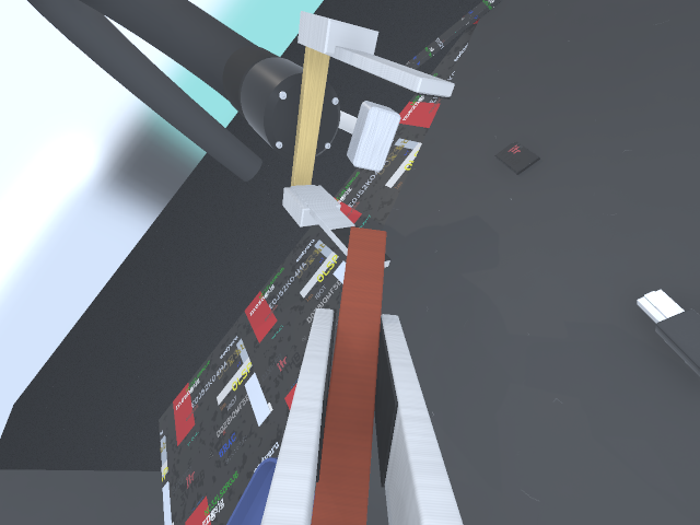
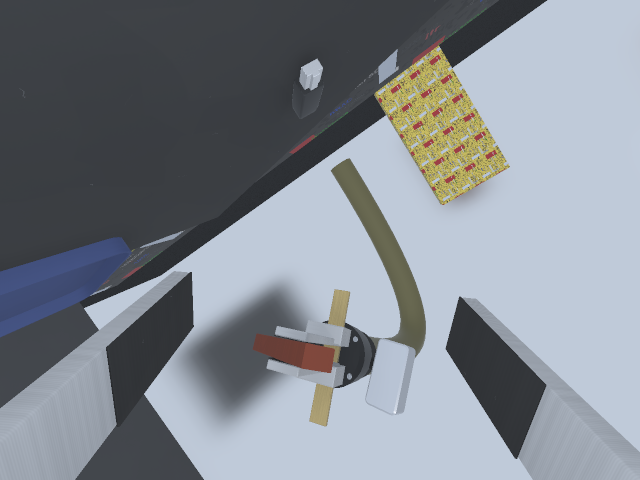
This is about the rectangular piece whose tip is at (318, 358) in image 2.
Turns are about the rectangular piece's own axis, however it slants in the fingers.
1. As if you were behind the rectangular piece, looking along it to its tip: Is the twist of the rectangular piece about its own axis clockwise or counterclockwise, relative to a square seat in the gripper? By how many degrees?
0°
